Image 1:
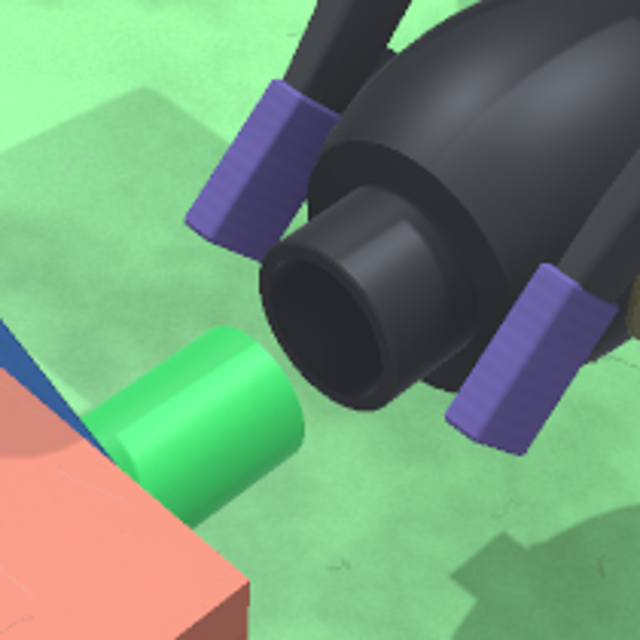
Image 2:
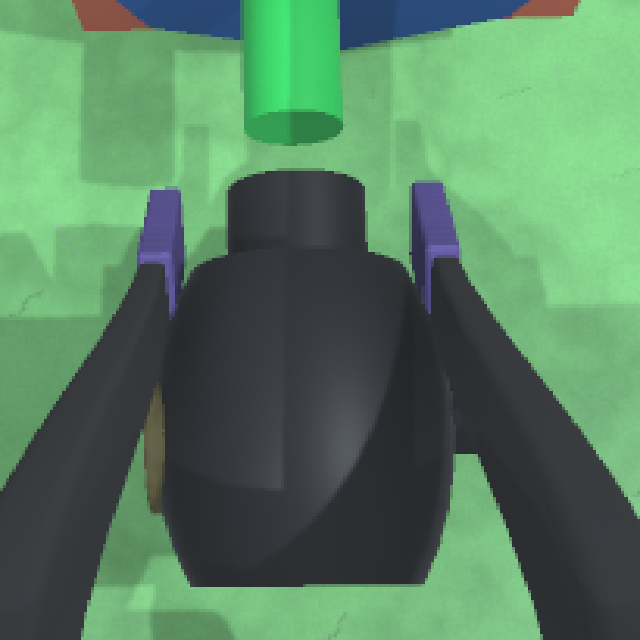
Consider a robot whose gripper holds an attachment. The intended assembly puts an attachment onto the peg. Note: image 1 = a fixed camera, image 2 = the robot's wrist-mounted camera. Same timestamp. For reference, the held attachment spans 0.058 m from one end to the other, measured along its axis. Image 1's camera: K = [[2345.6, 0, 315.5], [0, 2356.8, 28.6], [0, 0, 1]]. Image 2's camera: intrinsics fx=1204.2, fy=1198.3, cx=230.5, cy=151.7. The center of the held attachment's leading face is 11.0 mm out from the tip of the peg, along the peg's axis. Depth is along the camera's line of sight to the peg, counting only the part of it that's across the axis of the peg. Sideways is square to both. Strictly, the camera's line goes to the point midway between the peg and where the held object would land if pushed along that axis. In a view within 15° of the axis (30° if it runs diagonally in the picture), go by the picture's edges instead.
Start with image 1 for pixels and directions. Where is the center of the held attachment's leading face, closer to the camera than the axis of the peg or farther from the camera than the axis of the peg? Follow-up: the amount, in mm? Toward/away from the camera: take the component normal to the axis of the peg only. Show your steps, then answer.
Image 1: leading end at (324, 328), peg at (252, 391)
Image 2: leading end at (295, 190), peg at (293, 128)
Let g be the gap along the axis, d the offset away from image 1's camera, and s the offset downward in image 1
s ≈ -1.0 mm
In image 1 it looks 10.3 mm out along the axis: 0.88 g - 0.48 d = 10.3
In image 2 it looks 9.6 mm out along the axis: 0.93 g + 0.3 d + 0.19 s = 9.6
Solving: g = 11.0 mm, d = -1.4 mm
=> 1.4 mm closer
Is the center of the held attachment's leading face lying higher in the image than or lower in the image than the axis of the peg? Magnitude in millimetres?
1.0 mm higher
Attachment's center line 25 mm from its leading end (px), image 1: (476, 220)
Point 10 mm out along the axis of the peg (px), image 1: (317, 344)
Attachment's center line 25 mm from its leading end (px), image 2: (300, 351)
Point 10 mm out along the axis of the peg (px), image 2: (295, 187)
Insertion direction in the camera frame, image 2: [-0.01, -0.94, 0.34]
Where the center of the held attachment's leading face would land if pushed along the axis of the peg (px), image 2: (293, 124)
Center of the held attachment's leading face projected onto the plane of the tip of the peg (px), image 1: (252, 379)
